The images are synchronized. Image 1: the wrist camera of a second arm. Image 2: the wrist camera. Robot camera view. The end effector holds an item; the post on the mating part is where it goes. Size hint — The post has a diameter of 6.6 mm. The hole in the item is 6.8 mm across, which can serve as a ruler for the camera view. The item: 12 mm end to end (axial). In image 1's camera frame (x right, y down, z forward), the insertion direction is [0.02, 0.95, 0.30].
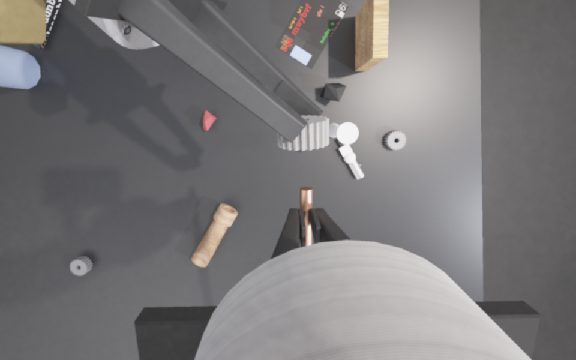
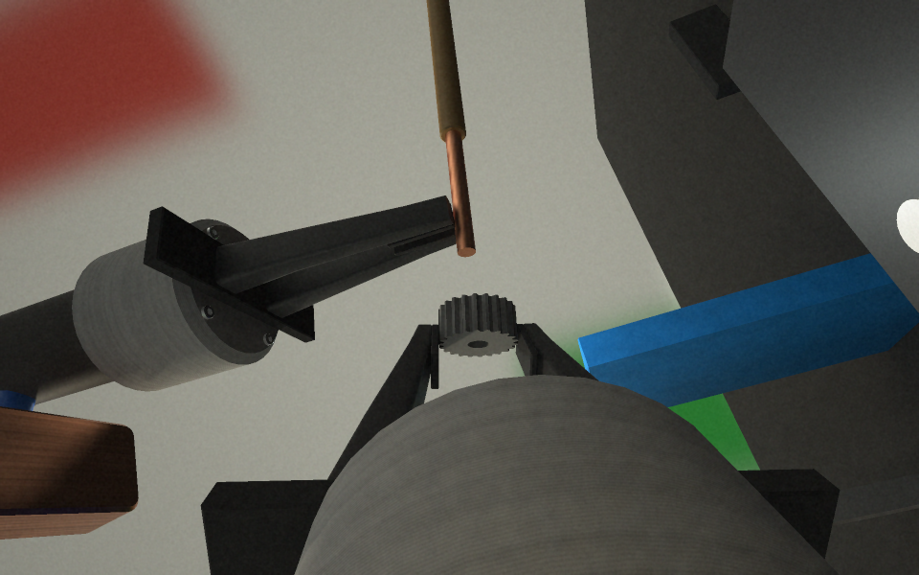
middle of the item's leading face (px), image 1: (303, 143)
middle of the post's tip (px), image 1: (306, 188)
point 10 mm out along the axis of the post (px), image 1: (306, 169)
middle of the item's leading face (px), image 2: (476, 309)
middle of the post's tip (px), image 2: (466, 252)
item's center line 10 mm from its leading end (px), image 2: (478, 338)
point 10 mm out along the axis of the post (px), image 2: (469, 277)
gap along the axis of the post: 22.9 mm
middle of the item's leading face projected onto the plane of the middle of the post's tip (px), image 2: (469, 249)
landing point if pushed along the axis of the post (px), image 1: (303, 187)
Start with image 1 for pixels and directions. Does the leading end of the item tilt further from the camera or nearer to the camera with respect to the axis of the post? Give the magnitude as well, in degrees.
4° further
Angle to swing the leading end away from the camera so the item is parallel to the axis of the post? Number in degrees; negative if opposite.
-4
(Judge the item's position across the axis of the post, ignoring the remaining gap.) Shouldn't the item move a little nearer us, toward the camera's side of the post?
Yes
